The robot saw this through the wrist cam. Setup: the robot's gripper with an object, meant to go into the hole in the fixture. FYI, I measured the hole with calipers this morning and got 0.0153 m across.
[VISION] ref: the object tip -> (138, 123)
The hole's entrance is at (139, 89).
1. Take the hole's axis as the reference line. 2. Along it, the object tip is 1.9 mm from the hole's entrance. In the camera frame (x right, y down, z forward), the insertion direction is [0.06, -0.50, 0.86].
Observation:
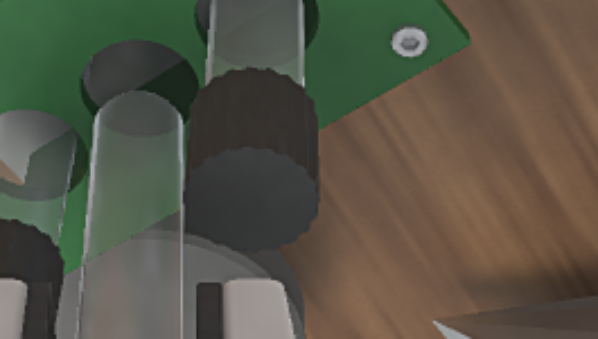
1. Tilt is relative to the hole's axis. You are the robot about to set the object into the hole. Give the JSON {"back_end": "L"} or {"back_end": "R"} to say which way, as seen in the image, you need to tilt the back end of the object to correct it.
{"back_end": "L"}
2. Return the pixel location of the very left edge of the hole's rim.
(80, 81)
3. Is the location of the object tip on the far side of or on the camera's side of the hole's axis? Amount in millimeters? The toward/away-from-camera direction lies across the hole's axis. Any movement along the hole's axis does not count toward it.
far side, 4.0 mm
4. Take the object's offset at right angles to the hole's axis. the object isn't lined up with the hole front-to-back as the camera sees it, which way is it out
back, away from the camera
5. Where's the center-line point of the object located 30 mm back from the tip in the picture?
(131, 292)
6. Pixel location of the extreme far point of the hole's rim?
(133, 136)
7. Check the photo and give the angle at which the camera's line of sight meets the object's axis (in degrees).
38°
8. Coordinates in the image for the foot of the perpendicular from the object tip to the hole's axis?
(138, 98)
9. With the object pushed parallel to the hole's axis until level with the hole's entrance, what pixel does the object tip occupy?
(140, 114)
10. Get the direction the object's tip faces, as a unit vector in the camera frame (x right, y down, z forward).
[0.00, -0.50, 0.86]
